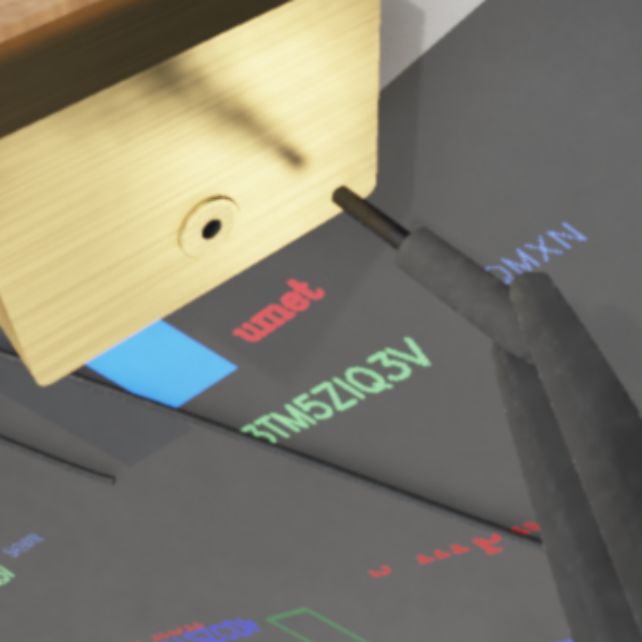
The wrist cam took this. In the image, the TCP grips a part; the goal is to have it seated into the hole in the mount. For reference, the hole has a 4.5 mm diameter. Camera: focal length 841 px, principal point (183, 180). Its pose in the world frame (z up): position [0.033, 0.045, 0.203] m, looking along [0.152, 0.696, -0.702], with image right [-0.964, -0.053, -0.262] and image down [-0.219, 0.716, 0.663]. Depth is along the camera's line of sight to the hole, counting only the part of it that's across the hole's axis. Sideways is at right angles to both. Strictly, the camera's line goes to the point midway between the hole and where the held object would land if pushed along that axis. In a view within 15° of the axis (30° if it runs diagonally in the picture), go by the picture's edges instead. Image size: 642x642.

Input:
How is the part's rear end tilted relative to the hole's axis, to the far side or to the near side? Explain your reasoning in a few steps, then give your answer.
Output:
If it were straight, the part would be seen about 56° from end-on
It's seen about 60° from end-on
Its rear end leans 60 - 56 = 4° to the far side, so its tip points to the near side
=> far side
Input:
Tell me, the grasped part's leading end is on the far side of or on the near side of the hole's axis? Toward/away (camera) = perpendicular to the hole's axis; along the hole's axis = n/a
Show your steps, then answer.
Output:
Tip at (336, 192), hole at (211, 229)
Gap along the axis ≈ 4.1 mm
Pushed straight in, it lands at (322, 181)
Its miss has a component of 52.8 px to the far side
Scale that way ≈ 3.38 px/mm
Offset = 52.8 / 3.38 = 15.6 mm
=> far side
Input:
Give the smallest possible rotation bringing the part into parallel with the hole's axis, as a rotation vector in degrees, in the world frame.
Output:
[1, 4, 2]
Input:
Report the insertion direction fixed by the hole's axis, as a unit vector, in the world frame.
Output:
[0.73, 0.14, -0.66]
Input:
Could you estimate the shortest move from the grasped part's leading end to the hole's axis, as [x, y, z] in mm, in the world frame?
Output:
[16.7, -0.4, 18.4]
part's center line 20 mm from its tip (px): (421, 254)
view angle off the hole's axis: 51°
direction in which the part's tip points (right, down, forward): [-0.60, -0.51, 0.62]
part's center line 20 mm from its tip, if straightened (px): (416, 253)
